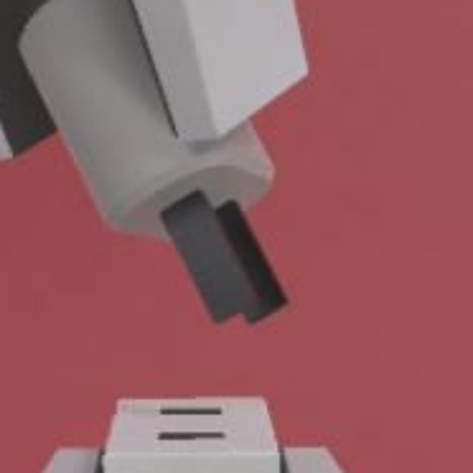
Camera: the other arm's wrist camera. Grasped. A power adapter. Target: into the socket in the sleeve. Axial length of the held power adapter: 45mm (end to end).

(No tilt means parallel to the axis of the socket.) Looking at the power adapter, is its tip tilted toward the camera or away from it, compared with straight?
toward
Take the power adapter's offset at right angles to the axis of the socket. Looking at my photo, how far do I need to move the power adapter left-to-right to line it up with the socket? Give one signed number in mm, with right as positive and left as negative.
-8.3 mm
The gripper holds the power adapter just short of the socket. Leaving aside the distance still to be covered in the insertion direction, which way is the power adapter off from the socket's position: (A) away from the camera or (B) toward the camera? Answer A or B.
A
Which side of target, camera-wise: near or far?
Far.
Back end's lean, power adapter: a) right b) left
b
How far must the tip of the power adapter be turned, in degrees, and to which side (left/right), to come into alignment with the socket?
26 degrees, left
